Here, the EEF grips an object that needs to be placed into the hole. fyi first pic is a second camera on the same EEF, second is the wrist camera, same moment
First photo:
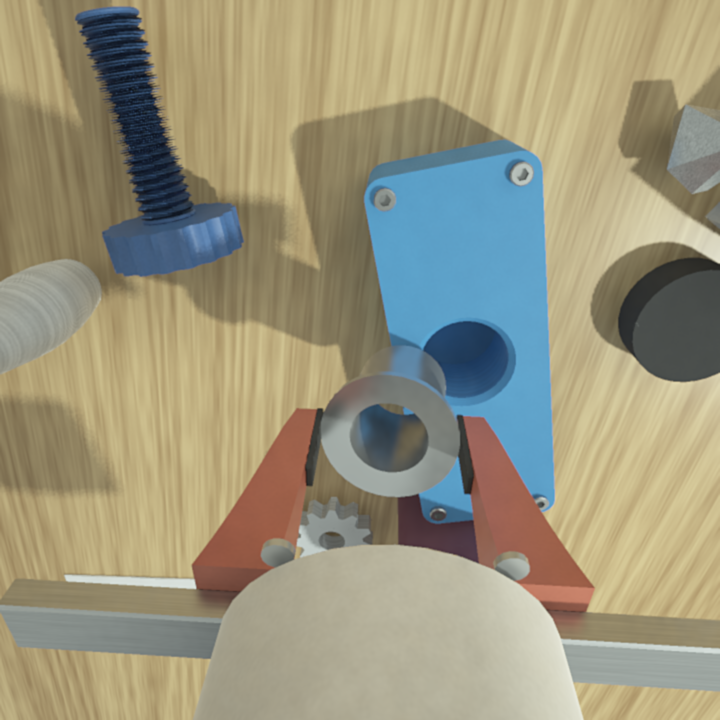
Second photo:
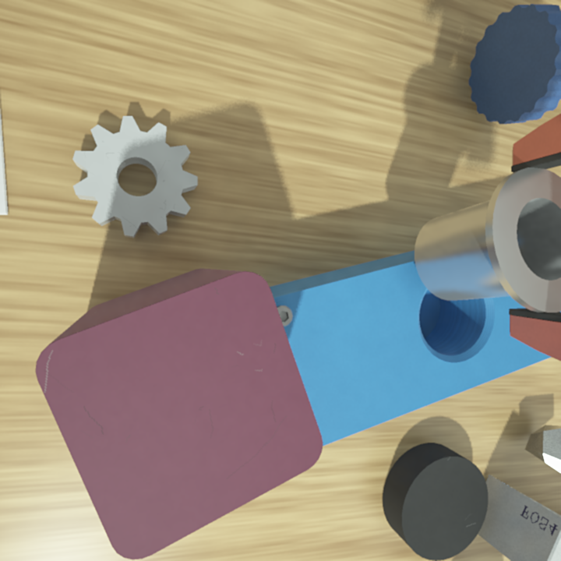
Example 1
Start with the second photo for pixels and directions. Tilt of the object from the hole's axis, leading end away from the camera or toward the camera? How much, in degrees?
Toward, 4°
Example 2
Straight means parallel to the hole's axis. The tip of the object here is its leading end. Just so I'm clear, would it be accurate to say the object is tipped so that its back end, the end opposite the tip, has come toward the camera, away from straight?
No
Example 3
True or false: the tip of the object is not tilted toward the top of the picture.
True
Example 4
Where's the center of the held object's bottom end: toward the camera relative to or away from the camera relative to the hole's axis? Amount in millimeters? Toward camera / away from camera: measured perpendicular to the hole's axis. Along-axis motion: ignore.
Toward, 8.3 mm
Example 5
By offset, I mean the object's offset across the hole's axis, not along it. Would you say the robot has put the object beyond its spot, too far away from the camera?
No
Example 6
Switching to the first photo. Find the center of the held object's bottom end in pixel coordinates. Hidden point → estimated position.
(402, 385)
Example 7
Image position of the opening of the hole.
(464, 363)
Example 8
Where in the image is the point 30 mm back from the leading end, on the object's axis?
(389, 435)
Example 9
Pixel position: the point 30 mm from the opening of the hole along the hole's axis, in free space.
(479, 418)
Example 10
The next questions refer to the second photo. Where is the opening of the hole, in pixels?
(457, 315)
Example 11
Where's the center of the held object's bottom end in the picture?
(448, 258)
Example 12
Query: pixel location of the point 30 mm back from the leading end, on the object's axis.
(539, 240)
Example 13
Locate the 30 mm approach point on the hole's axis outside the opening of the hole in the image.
(540, 329)
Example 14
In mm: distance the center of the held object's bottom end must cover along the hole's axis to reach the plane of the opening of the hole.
3.3 mm
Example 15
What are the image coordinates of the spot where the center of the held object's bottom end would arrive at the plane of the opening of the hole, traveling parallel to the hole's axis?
(441, 258)
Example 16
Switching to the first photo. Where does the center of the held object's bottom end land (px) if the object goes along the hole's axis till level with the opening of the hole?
(402, 380)
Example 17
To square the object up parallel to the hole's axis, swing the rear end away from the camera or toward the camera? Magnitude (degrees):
Away, 6°
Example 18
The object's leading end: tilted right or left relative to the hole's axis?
Right
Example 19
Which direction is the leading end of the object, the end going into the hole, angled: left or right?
right
